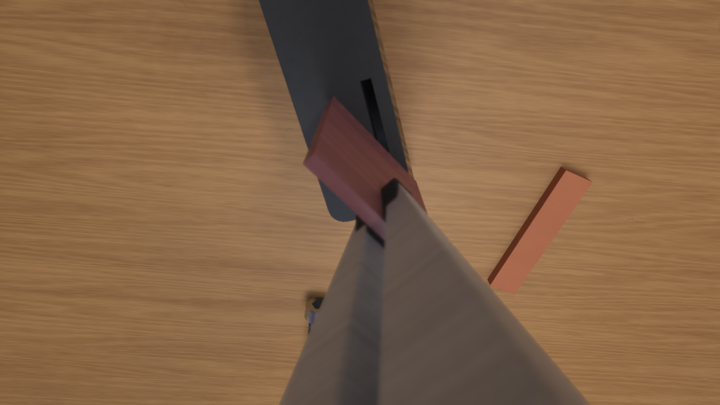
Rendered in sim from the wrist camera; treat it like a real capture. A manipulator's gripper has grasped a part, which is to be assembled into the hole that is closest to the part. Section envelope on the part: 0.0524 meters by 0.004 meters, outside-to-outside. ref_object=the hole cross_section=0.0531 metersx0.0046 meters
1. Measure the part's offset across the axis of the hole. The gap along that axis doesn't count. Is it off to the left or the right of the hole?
left
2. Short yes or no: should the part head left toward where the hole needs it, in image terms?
No
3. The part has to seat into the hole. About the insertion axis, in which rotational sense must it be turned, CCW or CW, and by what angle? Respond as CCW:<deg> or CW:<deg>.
CW:28.6
